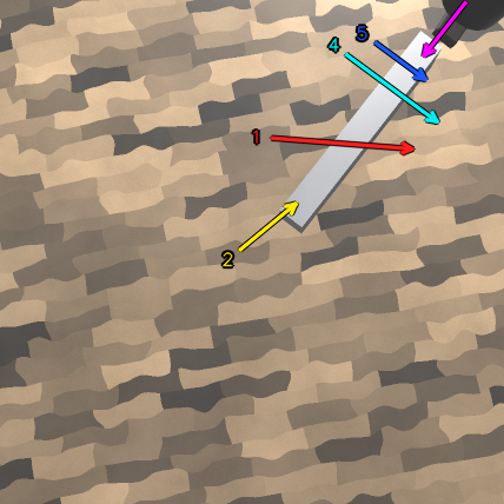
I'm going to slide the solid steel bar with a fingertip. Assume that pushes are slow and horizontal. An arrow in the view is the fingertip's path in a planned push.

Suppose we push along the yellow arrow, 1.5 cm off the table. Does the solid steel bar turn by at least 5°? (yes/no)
no
